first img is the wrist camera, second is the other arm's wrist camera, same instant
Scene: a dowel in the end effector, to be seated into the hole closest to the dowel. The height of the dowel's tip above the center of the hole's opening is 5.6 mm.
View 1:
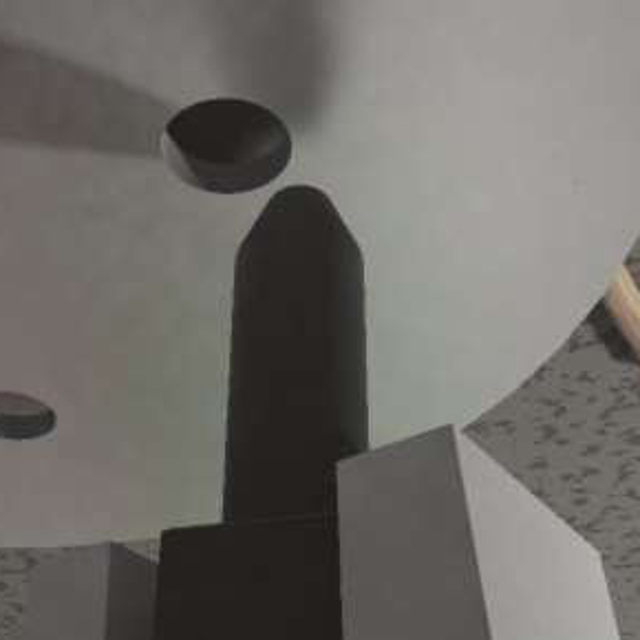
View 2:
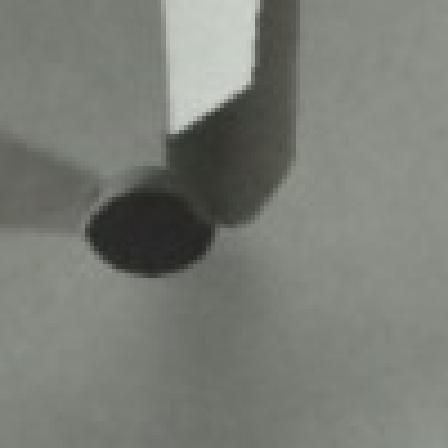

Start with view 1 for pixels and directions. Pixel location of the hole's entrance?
[226, 148]
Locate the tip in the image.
[299, 210]
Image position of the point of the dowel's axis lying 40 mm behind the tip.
[295, 604]
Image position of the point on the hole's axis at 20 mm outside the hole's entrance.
[224, 330]
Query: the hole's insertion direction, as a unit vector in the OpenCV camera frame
[0.00, -0.90, 0.43]
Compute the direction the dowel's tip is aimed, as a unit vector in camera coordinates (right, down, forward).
[0.03, -0.86, 0.51]
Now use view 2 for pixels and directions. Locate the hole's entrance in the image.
[150, 221]
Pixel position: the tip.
[228, 200]
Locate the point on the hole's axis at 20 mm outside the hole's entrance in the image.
[156, 88]
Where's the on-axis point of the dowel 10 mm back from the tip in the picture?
[229, 125]
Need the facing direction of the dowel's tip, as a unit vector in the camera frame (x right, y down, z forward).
[0.05, 0.61, 0.79]
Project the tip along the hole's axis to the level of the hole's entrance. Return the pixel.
[226, 236]
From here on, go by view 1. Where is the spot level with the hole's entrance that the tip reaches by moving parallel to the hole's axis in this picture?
[298, 163]
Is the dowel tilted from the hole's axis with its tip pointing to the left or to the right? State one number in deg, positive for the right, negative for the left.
2
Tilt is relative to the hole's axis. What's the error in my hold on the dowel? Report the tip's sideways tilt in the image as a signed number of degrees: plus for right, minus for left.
2°
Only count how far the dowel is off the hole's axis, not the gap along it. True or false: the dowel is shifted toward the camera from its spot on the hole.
False
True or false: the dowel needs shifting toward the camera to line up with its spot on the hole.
True
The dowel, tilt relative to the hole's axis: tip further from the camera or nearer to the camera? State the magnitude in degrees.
further, 5°
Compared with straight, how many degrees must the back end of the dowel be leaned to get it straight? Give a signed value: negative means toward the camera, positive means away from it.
+5°
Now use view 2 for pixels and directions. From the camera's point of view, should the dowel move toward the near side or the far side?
Toward the far side.
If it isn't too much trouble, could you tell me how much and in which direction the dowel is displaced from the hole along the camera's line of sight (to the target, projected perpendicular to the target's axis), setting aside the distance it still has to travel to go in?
1.1 mm toward the camera
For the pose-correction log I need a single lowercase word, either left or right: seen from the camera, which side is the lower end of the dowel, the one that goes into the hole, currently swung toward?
right
